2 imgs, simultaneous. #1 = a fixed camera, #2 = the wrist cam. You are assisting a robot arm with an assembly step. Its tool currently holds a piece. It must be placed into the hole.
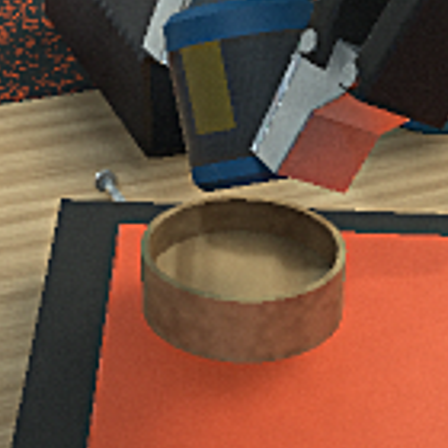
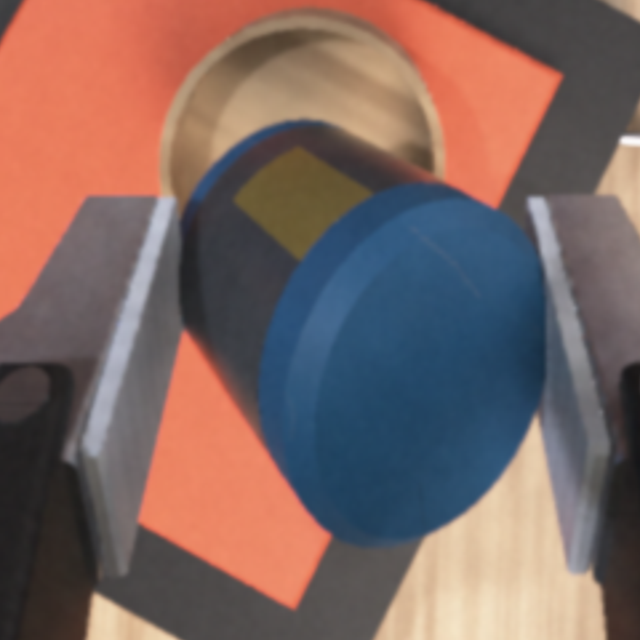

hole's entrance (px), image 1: (244,246)
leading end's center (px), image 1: (269,181)
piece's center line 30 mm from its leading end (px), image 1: (241,33)
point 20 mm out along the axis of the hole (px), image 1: (245,161)
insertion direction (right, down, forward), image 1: [-0.10, 0.78, 0.62]
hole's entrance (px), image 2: (302,162)
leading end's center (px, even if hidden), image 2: (281,235)
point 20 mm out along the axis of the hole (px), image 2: (289,210)
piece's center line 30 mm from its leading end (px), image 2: (410,349)
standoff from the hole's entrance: 15.0 mm
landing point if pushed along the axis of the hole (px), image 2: (292,196)
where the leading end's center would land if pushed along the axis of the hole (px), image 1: (268,244)
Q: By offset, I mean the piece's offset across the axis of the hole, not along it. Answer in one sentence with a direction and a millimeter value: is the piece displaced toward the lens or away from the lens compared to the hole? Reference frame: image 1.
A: It is displaced 1.1 mm away from the lens.
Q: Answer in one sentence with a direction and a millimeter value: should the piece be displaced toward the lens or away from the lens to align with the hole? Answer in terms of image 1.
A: It should be displaced 1.1 mm toward the lens.
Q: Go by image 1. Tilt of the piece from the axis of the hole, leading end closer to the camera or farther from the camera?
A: closer
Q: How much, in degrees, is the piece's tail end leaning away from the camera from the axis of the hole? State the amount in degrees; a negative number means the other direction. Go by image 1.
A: 29
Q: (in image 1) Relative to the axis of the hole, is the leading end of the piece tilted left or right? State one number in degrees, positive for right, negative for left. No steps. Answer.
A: 12
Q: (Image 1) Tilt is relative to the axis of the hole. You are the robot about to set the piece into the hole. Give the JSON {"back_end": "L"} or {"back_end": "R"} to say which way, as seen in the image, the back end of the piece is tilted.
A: {"back_end": "L"}
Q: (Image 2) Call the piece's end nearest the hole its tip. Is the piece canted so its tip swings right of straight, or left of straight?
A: Left
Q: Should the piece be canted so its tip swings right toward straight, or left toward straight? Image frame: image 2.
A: Right
